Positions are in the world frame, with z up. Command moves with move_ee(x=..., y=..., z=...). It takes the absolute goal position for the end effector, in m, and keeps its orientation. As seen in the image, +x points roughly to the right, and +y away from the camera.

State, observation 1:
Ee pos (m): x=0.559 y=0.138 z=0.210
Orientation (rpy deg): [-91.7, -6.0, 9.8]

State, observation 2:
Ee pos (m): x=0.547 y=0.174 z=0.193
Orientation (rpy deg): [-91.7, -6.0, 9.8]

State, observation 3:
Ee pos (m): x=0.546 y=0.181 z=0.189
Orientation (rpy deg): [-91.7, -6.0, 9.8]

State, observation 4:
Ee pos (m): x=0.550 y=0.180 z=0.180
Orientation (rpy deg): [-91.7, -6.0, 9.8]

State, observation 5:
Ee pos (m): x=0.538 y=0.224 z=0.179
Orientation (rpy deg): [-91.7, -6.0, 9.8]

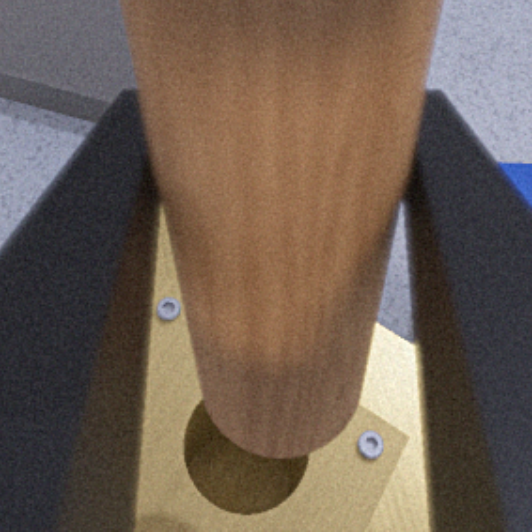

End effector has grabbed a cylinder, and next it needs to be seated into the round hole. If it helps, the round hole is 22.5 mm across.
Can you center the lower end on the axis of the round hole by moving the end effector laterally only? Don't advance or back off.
move_ee(x=0.536, y=0.226, z=0.179)

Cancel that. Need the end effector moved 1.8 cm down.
move_ee(x=0.538, y=0.224, z=0.161)
